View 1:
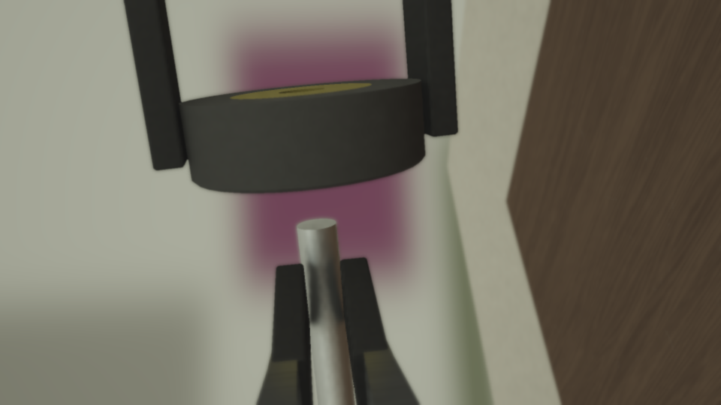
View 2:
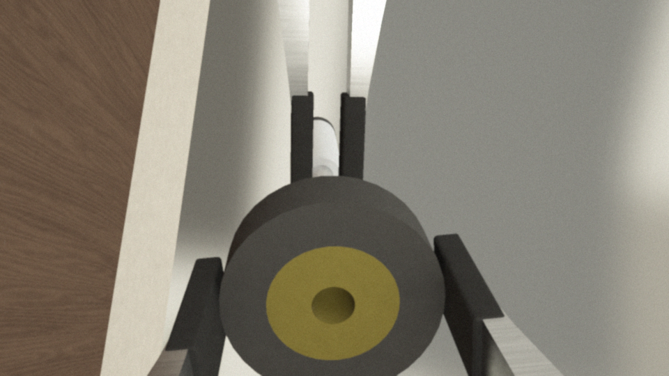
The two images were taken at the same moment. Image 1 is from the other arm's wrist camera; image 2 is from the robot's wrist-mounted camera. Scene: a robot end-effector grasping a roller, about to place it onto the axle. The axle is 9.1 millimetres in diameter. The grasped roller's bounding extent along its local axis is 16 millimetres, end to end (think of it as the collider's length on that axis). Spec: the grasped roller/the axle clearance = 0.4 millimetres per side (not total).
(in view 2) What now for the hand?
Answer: It's lined up and straight, so guide it straight on.
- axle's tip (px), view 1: (316, 223)
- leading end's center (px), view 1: (309, 166)
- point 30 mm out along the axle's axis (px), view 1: (301, 89)
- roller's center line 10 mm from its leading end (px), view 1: (304, 120)
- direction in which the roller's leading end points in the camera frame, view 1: [0.09, 0.97, 0.24]
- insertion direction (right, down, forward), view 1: [0.09, 0.97, 0.24]
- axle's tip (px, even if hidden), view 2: (327, 244)
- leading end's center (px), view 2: (329, 268)
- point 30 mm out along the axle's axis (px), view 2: (333, 306)
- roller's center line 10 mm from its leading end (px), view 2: (331, 290)
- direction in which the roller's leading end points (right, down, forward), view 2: [-0.06, -0.37, 0.93]
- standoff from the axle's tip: 13.2 mm
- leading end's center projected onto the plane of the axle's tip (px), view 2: (327, 244)
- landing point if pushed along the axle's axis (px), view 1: (316, 223)
